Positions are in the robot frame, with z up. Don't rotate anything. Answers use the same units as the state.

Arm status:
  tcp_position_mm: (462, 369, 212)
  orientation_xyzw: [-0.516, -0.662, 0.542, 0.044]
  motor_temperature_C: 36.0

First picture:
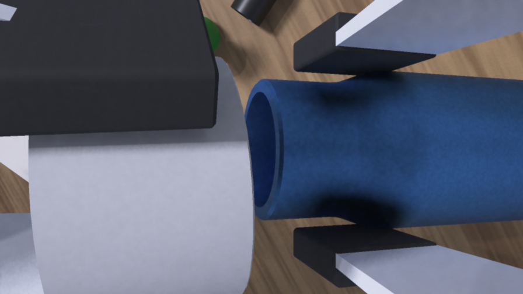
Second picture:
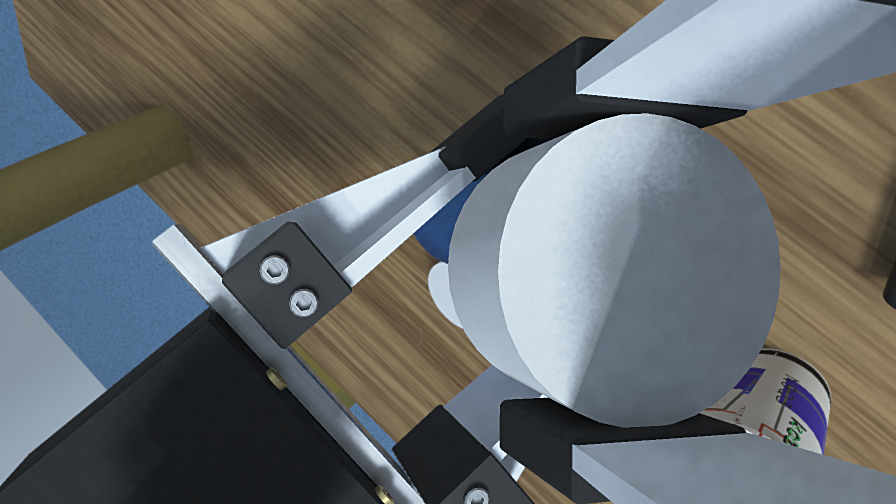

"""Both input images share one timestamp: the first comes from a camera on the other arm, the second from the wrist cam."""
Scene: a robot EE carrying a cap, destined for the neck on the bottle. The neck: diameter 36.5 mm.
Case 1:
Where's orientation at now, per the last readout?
[-0.516, -0.662, 0.542, 0.044]
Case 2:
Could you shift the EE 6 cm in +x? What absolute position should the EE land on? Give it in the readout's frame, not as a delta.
(522, 369, 212)
